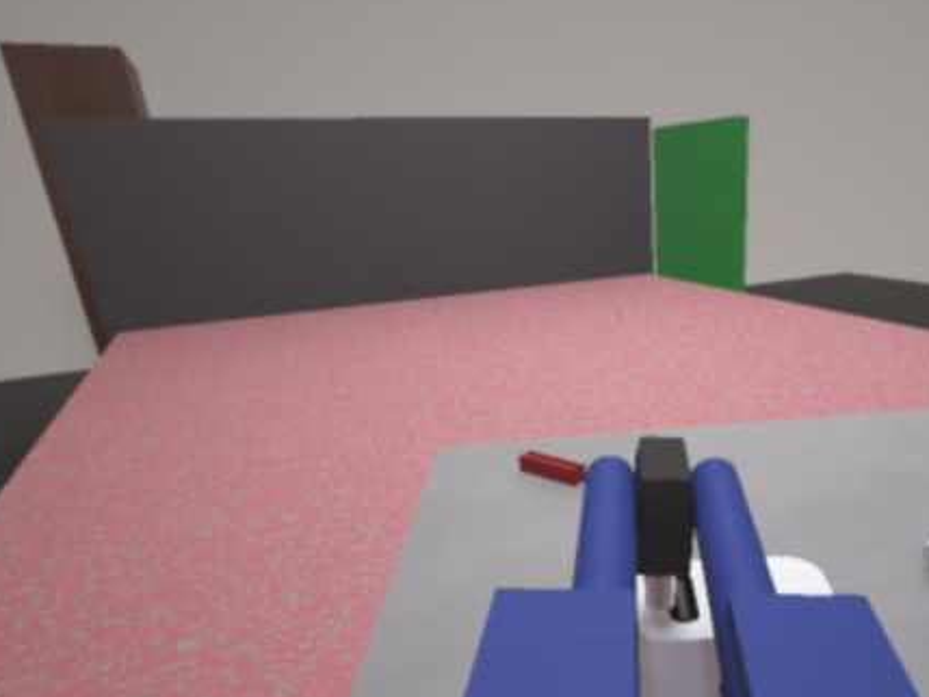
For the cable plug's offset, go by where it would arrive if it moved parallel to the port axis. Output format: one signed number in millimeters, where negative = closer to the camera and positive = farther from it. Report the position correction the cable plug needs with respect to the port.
6.9

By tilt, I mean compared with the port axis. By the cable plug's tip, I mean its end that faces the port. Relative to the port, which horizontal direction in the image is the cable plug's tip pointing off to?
Left

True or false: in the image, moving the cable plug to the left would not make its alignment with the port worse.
False

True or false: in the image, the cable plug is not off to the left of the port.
False

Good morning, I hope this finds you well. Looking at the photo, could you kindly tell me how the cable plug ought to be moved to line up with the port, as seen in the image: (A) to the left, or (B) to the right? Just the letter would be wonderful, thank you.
B
